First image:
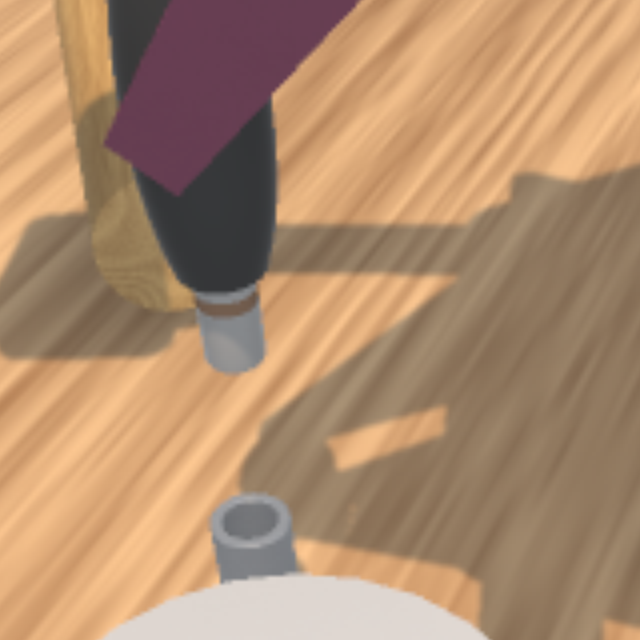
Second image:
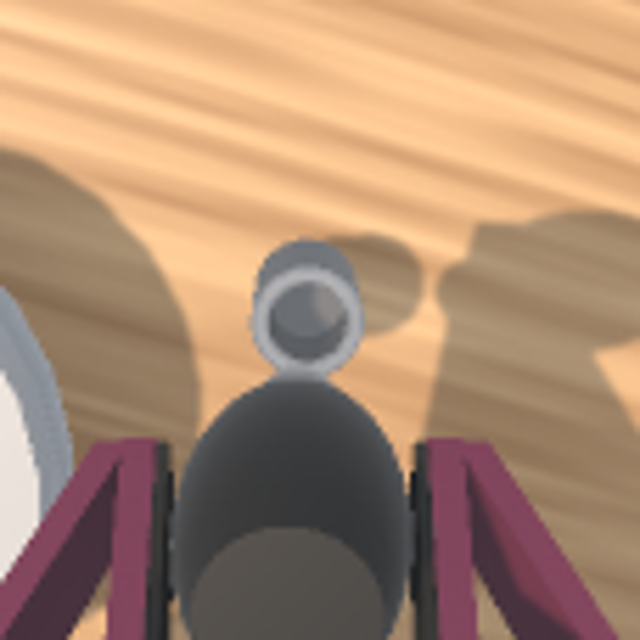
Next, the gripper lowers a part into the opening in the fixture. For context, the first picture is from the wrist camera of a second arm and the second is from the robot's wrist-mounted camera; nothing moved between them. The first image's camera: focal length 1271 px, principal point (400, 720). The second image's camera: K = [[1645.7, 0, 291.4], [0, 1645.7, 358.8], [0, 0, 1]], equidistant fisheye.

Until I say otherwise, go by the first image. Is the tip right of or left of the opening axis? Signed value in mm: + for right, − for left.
1.3
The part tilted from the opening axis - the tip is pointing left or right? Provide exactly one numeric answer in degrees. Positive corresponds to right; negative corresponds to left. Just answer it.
1
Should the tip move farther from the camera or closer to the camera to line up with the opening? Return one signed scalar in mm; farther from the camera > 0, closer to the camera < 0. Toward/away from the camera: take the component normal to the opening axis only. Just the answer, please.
1.4
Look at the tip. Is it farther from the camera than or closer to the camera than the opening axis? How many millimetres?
1.4 mm closer
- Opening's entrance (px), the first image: (250, 518)
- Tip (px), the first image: (236, 355)
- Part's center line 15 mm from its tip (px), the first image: (216, 234)
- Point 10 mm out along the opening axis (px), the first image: (240, 457)
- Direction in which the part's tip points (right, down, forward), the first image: [0.03, 0.61, 0.79]
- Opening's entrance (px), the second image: (307, 323)
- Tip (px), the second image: (298, 410)
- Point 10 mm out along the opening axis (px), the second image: (308, 347)
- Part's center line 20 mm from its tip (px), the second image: (294, 485)
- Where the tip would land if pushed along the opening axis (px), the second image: (297, 340)
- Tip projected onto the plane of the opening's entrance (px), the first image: (261, 523)
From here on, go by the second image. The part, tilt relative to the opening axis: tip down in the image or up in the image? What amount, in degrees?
0 degrees
